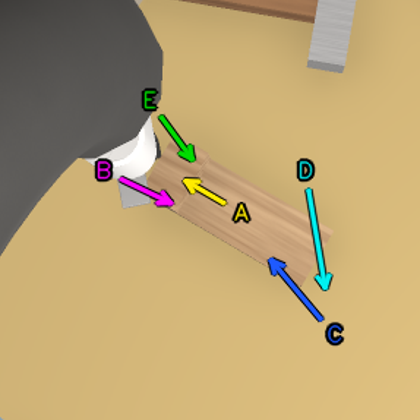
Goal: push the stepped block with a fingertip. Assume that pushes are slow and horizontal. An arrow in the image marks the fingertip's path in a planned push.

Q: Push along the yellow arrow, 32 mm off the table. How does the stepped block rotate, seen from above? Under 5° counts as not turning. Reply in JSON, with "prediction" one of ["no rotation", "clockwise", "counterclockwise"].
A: {"prediction": "no rotation"}

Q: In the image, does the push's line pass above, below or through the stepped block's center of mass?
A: Through it

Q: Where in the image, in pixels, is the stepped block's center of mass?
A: (222, 203)

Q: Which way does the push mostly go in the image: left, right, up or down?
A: left

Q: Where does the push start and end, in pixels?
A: From (223, 203) to (185, 180)
